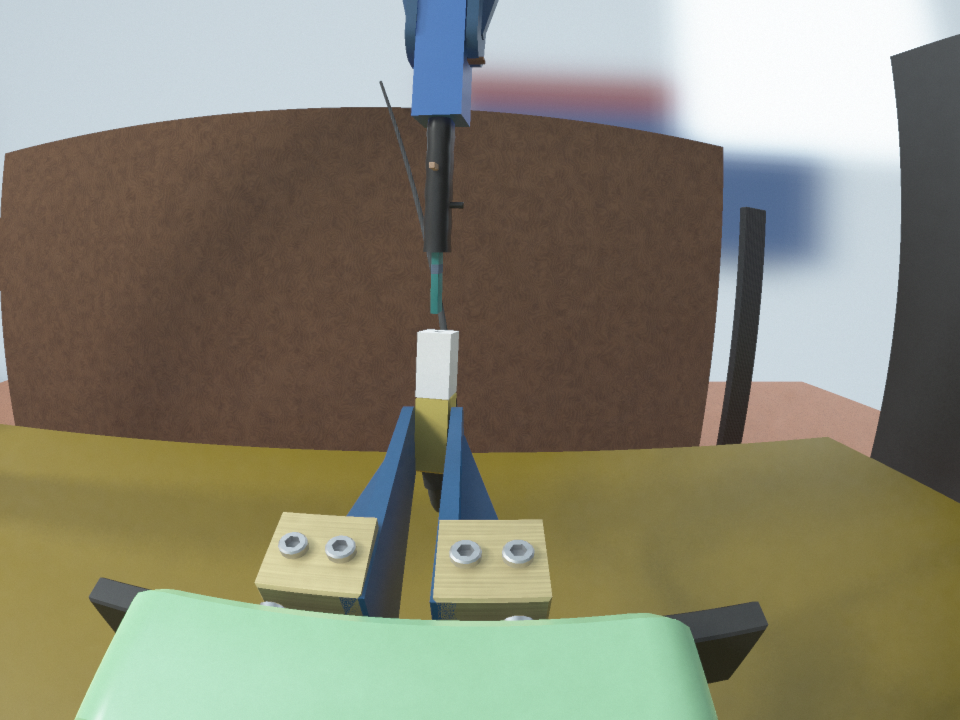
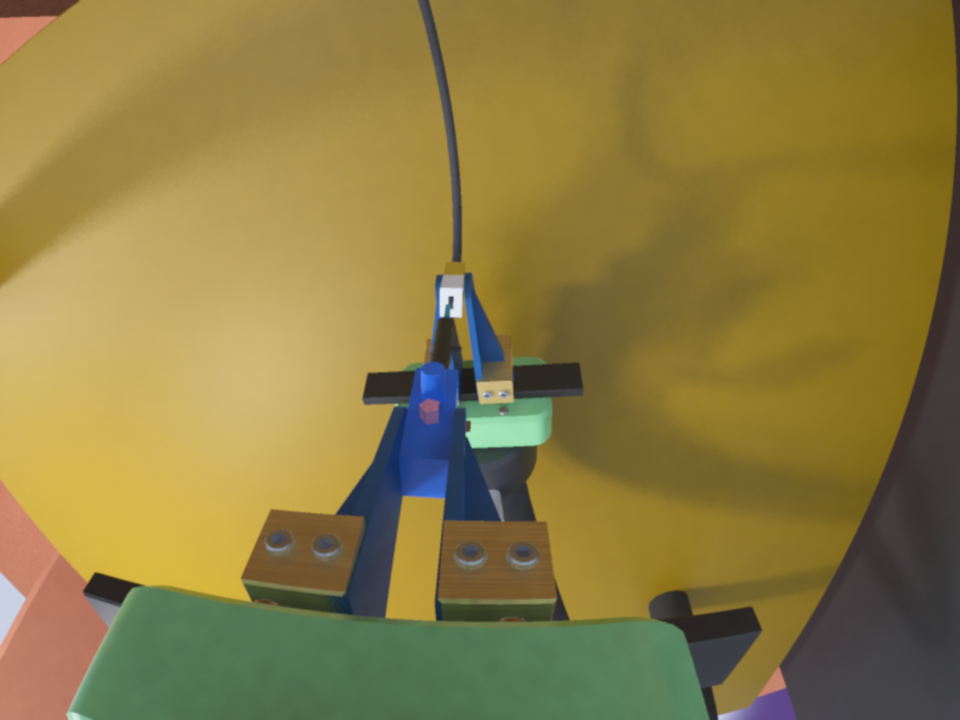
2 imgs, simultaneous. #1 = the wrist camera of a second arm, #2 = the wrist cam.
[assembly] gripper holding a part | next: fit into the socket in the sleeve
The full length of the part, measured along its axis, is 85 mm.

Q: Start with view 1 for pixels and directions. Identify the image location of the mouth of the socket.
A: (439, 331)
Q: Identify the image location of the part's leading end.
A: (436, 312)
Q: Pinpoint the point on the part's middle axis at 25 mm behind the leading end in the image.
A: (438, 213)
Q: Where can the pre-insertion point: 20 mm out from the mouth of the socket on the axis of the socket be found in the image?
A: (442, 253)
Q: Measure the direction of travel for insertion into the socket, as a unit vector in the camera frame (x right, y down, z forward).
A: [-0.05, 0.99, 0.12]
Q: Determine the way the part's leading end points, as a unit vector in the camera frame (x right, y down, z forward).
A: [-0.03, 0.97, 0.23]
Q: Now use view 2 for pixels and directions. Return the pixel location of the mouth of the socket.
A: (450, 302)
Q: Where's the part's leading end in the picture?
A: (448, 309)
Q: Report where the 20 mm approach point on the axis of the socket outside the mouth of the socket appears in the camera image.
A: (447, 323)
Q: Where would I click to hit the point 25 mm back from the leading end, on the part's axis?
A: (443, 344)
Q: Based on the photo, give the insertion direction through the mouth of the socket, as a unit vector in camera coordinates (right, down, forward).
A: [0.00, -0.46, 0.89]
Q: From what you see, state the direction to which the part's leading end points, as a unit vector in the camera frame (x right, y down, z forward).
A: [0.01, -0.55, 0.83]
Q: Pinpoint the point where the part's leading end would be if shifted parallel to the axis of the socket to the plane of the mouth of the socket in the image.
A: (448, 305)
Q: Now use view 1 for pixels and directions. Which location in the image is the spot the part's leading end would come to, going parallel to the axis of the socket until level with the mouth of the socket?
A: (435, 331)
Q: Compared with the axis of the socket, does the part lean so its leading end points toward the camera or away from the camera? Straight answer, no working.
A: away
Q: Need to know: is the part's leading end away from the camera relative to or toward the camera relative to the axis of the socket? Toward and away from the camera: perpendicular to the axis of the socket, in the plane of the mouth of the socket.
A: toward
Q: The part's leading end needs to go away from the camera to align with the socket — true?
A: yes
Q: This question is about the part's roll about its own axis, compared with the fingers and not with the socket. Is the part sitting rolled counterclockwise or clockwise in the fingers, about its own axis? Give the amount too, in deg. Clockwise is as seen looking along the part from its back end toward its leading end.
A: 2 degrees clockwise
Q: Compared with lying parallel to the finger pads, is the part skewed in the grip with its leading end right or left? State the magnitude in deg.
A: 0 degrees
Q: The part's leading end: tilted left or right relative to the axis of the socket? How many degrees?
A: 1 degree right
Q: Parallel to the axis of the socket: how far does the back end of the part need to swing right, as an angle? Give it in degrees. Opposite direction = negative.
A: 1
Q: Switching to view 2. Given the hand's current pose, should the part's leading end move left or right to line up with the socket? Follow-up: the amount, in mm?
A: 1 mm right
